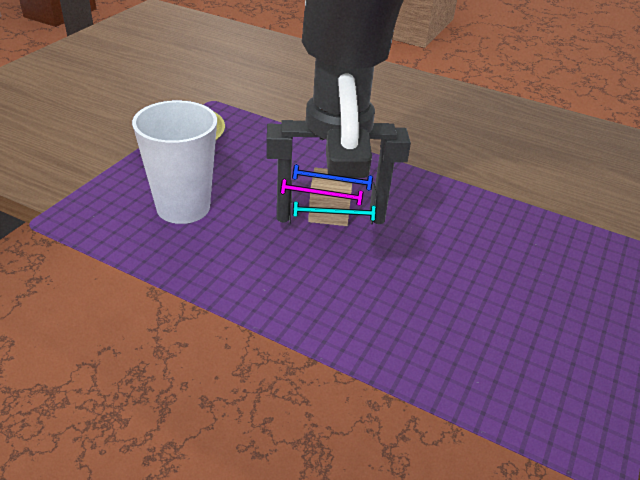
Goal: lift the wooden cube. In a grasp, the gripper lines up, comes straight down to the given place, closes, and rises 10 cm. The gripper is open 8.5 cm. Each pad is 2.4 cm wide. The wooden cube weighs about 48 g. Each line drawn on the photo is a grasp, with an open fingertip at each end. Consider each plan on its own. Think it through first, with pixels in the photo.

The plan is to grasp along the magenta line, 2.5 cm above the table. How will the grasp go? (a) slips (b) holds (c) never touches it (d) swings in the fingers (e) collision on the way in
Open fingertips: (283, 186) and (360, 197)
Way in: clear.
The fingers overlap it by 1.8 cm from their tips.
Width at the pads: 4.2 cm
Once gripped, the pads press on it head-on.
Weight: about 48 g
Center of mass: (330, 196), 0.1 cm horizontally from the middle of where it's gripped
The pads can hold that.
Answer: b

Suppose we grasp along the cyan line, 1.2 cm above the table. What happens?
Open fingertips: (295, 209) and (373, 213)
Way in: clear.
The fingers overlap it by 3.1 cm from their tips.
Width at the pads: 4.3 cm
Once gripped, the pads press on it head-on.
Weight: about 48 g
Center of mass: (330, 196), 1.5 cm horizontally from the middle of where it's gripped
The pads can hold that.
Answer: It's held firmly, and lifts cleanly.
